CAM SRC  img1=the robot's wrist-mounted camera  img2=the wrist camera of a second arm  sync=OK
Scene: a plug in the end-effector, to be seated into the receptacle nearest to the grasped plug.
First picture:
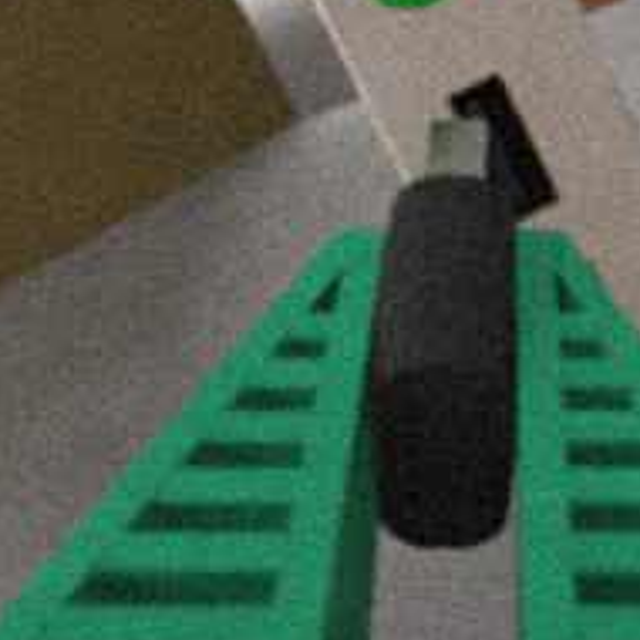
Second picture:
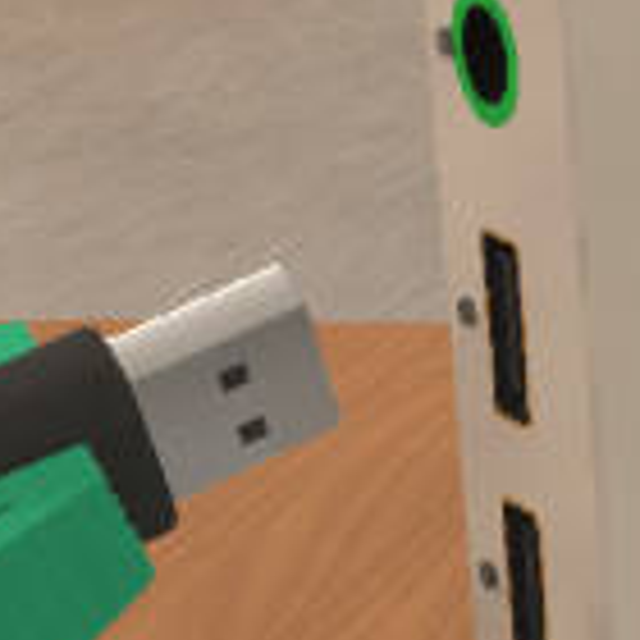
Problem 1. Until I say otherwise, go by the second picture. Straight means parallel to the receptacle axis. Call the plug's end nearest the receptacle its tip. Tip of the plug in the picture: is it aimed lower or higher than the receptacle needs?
higher

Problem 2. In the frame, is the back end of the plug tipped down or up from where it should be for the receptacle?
down

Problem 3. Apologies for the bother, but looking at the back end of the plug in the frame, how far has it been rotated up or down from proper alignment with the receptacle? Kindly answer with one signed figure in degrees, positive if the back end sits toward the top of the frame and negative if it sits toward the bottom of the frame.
-12°

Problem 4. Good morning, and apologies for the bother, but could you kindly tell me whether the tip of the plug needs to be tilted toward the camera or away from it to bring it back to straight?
Away

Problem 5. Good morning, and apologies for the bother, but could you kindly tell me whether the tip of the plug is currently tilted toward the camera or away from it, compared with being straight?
Toward

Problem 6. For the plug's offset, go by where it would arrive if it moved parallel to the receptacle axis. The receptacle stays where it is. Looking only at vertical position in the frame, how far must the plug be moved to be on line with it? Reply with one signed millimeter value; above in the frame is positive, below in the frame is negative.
-2.0 mm

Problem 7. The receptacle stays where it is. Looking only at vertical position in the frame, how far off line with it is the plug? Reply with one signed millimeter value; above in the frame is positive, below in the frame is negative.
+2.0 mm

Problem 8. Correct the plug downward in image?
Yes

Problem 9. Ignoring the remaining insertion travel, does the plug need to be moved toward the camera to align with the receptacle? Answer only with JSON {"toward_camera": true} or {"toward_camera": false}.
{"toward_camera": true}
